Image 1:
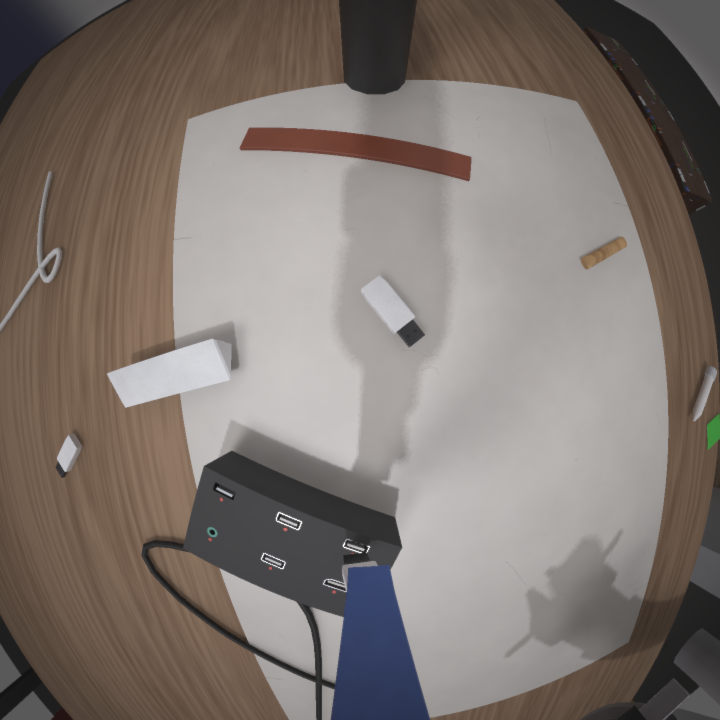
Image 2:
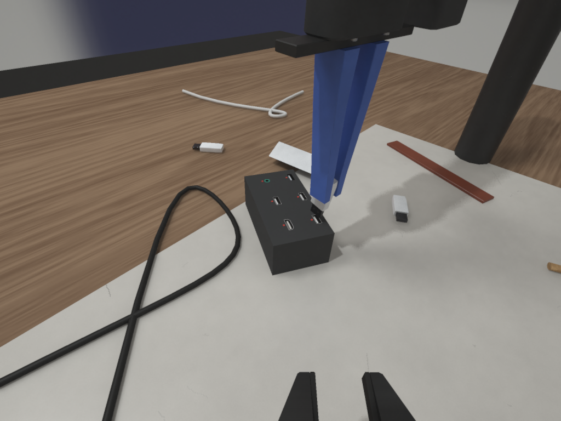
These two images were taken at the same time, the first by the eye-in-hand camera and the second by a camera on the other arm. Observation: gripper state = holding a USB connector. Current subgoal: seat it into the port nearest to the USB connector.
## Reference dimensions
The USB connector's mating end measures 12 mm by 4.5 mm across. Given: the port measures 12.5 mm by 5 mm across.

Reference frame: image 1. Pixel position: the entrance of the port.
(356, 546)
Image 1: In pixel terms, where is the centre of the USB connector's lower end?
(355, 557)
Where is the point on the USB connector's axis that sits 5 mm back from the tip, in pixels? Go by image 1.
(356, 562)
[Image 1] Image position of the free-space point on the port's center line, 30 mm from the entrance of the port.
(355, 578)
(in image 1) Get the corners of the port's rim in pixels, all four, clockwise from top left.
(346, 539), (369, 546), (365, 554), (343, 546)
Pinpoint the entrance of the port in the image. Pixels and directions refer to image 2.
(316, 219)
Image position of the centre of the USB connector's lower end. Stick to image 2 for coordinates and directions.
(316, 213)
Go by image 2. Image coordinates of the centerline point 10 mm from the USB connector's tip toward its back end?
(318, 206)
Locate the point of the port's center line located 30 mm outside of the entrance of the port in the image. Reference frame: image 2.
(320, 194)
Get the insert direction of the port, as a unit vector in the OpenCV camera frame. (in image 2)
[-0.04, 0.77, 0.64]
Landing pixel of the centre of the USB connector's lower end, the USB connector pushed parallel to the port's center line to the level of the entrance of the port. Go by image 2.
(315, 219)
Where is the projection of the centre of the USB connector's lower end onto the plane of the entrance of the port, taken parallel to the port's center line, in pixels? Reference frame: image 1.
(355, 549)
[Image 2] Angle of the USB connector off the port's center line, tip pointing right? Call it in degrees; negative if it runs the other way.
-8.1
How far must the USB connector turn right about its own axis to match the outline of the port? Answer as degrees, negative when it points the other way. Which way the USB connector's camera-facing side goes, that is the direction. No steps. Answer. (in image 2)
-25.2
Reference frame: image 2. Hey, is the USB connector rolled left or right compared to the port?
Right
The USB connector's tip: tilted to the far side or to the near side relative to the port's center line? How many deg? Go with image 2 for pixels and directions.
Far side, 6.2°
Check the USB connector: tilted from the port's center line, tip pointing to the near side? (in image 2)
No
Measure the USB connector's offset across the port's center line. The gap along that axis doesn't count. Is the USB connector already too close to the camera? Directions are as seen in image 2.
Yes
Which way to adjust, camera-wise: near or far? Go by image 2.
Far.
